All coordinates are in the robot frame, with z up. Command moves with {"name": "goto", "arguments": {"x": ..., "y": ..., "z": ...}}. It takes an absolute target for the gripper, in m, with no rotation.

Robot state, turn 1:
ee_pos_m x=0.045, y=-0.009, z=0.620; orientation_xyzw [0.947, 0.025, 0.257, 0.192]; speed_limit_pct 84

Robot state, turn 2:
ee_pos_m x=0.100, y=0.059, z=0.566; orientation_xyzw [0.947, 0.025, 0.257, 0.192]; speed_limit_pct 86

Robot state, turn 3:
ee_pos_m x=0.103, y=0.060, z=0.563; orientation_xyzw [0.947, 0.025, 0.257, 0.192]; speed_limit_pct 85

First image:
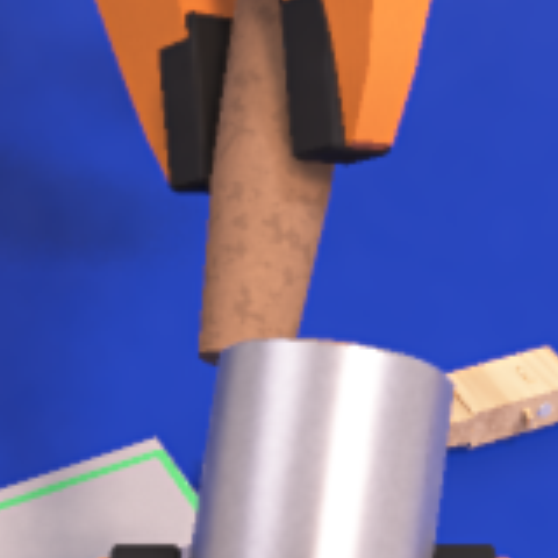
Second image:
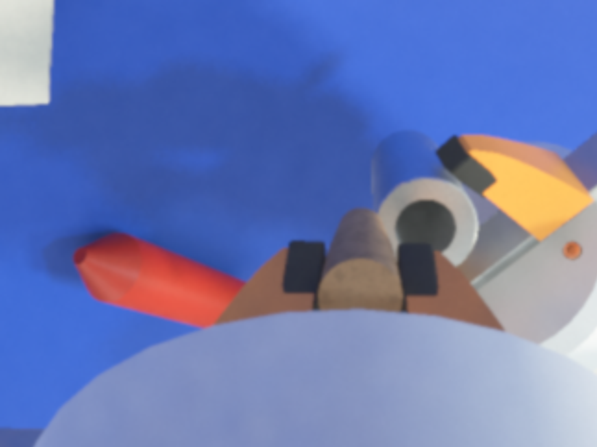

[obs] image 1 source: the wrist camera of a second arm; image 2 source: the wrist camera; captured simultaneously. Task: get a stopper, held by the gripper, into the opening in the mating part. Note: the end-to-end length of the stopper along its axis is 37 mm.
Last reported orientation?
[0.947, 0.025, 0.257, 0.192]
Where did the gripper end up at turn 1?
x=0.045, y=-0.009, z=0.620
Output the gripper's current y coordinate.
0.060
